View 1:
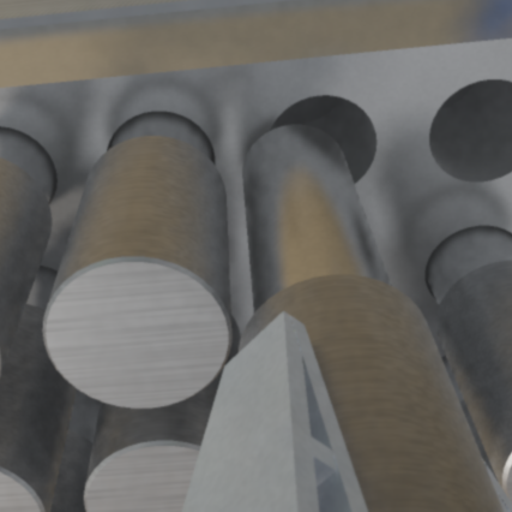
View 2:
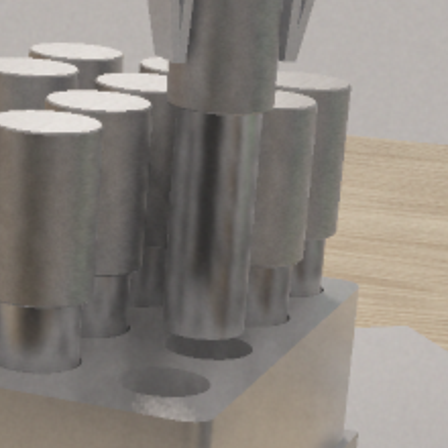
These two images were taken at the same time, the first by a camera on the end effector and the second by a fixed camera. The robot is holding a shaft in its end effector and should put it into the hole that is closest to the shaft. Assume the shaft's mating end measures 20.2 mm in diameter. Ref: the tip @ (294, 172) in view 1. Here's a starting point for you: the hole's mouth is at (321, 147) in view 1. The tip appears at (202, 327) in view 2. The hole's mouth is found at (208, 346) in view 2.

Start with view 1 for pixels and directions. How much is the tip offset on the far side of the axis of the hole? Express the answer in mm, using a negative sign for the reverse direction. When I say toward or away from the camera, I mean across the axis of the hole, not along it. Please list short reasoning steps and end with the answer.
View 1: tip at (294, 172), hole at (321, 147)
View 2: tip at (202, 327), hole at (208, 346)
Let g be the gap along the axis, d the offset away from view 1's camera, and s the offset to the right in view 1
s ≈ -6.3 mm
In view 1 it looks 3.1 mm out along the axis: 0.43 g + 0.9 d + 0.04 s = 3.1
In view 2 it looks 4.5 mm out along the axis: 0.96 g + 0.03 d - 0.29 s = 4.5
Solving: g = 2.7 mm, d = 2.4 mm
Answer: 2.4
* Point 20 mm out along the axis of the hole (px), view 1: (336, 195)
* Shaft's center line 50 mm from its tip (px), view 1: (329, 334)
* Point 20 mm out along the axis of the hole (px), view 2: (214, 265)
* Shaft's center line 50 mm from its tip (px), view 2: (218, 121)
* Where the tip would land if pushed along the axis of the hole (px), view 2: (201, 337)
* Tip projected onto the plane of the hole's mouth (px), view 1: (292, 166)
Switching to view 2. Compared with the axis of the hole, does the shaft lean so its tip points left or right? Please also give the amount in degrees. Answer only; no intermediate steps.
0°
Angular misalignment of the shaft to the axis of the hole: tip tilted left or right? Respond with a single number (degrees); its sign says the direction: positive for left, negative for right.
0
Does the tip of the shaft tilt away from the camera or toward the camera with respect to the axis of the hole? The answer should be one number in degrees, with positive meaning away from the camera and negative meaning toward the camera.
0
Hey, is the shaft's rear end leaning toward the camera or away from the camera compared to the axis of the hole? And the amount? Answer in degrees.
0°
